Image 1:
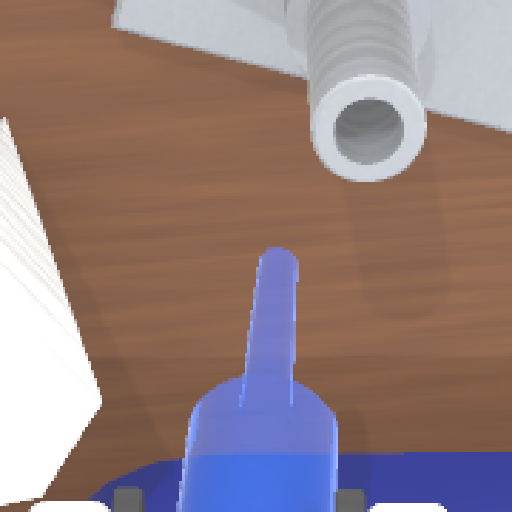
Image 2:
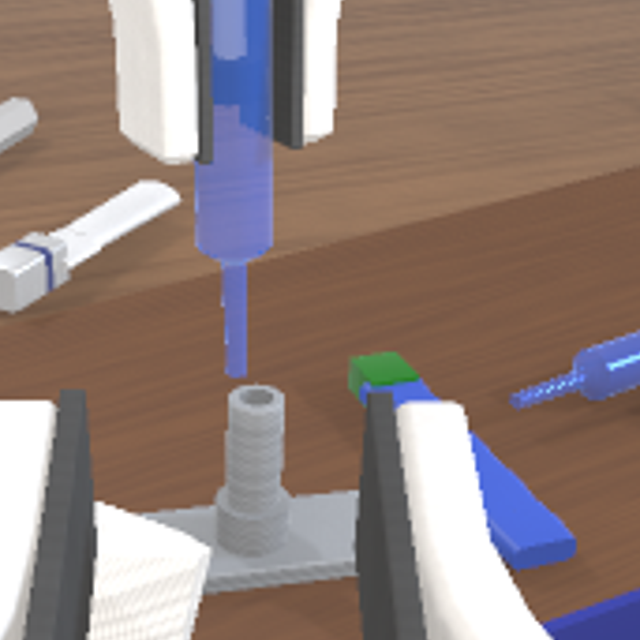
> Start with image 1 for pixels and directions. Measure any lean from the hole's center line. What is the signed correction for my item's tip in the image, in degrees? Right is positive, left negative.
-4°
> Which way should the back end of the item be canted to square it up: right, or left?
It should be canted right.
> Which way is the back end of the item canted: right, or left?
It's canted left.
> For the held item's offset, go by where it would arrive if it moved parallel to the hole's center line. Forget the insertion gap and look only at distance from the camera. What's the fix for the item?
Move it toward the camera.
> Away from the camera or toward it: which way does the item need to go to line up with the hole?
toward
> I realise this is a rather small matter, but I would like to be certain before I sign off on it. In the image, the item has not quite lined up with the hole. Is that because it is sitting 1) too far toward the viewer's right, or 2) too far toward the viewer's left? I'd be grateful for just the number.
2
